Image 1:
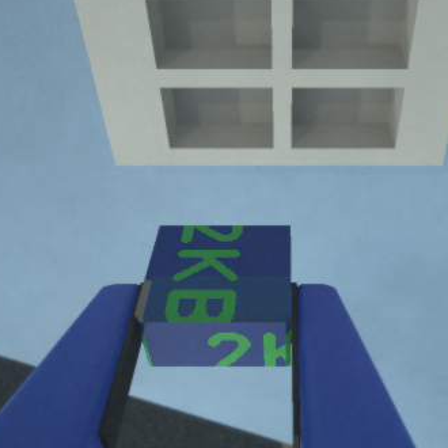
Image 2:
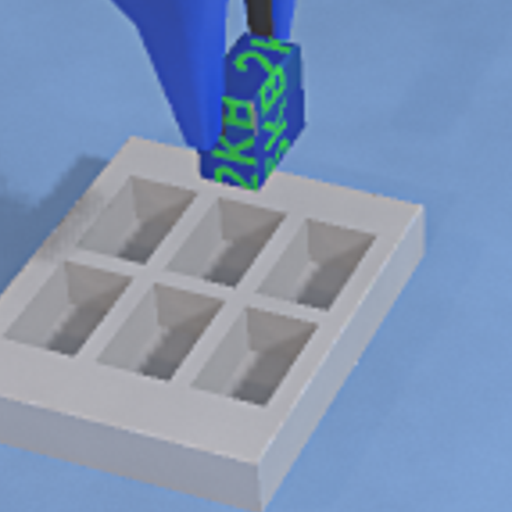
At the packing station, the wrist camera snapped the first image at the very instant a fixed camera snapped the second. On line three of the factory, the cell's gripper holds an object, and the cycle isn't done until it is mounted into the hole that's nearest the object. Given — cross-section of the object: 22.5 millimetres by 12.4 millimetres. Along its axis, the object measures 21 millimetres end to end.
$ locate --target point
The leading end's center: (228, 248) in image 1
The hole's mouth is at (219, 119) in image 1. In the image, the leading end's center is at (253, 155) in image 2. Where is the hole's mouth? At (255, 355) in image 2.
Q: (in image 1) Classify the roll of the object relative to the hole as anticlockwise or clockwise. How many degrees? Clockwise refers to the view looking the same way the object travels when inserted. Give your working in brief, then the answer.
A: Across its leading end, its midline runs from (170, 248) to (285, 248)
Matched to the hole, that would run from (170, 248) to (285, 248)
So it's rolled about 0°
Answer: 0°
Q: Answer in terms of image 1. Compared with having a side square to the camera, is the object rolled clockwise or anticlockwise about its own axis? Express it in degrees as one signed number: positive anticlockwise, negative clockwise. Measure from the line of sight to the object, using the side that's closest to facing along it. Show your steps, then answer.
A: Across its leading end, its midline runs from (170, 248) to (285, 248)
Square to the camera, that would run from (169, 241) to (285, 255)
So it's rolled about 9° anticlockwise
Answer: 9
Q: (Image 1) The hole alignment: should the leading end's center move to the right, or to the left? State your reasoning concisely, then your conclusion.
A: Leading end at (228, 248), hole at (219, 119)
Gap along the axis ≈ 48.1 mm
Pushed straight in, it lands at (244, 118)
Its miss has a component of 24.5 px to the right
Scale that way ≈ 4.02 px/mm
Offset = 24.5 / 4.02 = 6.1 mm
Answer: left
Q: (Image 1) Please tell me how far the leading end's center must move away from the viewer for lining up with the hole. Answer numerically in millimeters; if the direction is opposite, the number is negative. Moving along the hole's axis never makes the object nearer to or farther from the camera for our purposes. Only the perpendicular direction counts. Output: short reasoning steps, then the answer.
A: Image 1: leading end at (228, 248), hole at (219, 119)
Image 2: leading end at (253, 155), hole at (255, 355)
Let g be the gap along the axis, d the offset away from image 1's camera, and s the offset to the right in image 1
s ≈ 6.1 mm
In image 1 it looks 22.1 mm out along the axis: 0.49 g + 0.87 d - 0.04 s = 22.1
In image 2 it looks 39.6 mm out along the axis: 0.74 g - 0.43 d + 0.51 s = 39.6
Solving: g = 48.4 mm, d = -1.6 mm
Answer: 1.6
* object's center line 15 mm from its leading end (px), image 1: (220, 312)
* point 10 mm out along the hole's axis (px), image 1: (215, 140)
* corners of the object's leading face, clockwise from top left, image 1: (166, 225), (285, 225), (285, 269), (174, 269)
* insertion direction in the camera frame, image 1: [0.00, -0.65, 0.76]
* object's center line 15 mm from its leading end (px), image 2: (249, 94)
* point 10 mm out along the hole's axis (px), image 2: (252, 319)
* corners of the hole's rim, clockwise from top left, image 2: (245, 305), (319, 324), (265, 406), (189, 386)
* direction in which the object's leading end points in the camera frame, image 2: [-0.04, 0.77, 0.63]
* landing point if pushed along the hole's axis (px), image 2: (267, 336)
